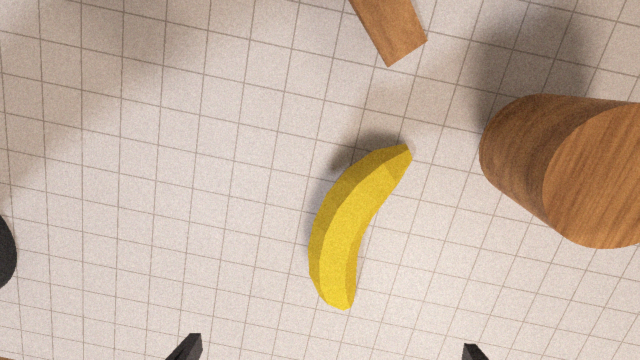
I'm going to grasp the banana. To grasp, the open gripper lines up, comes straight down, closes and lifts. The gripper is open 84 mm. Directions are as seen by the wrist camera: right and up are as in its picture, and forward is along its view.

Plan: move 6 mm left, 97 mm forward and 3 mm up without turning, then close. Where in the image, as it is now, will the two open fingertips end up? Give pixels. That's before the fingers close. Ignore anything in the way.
(246, 261) and (385, 265)

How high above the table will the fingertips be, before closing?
18 mm

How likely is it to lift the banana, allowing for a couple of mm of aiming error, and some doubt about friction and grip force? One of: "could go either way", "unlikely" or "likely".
could go either way

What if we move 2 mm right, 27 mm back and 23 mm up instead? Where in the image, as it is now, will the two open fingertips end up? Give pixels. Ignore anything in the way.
(174, 300) and (519, 312)
